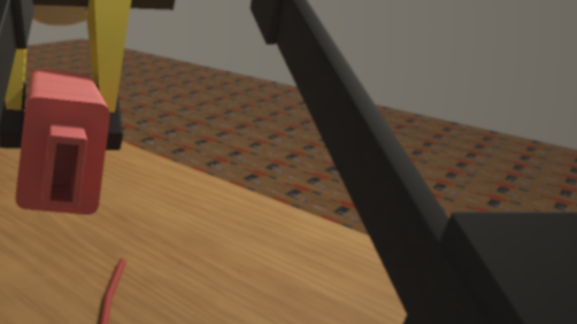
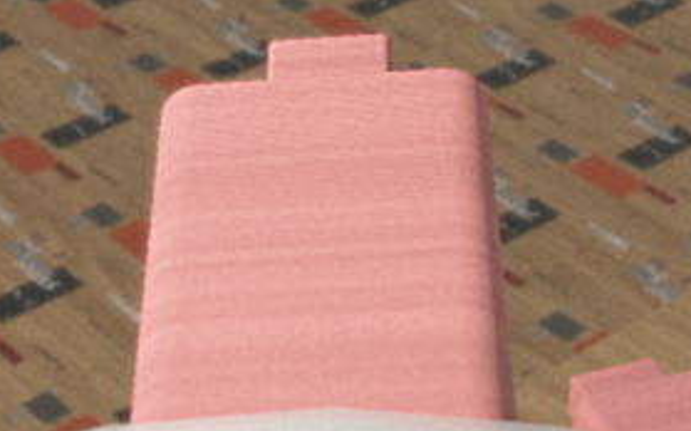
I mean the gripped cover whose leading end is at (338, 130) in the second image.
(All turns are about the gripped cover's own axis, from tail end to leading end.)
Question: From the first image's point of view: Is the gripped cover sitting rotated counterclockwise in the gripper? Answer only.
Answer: no
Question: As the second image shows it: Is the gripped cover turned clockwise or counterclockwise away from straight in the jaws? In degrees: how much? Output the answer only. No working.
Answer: 5 deg counterclockwise
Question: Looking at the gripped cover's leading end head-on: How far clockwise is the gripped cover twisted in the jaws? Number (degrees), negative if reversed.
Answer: 5
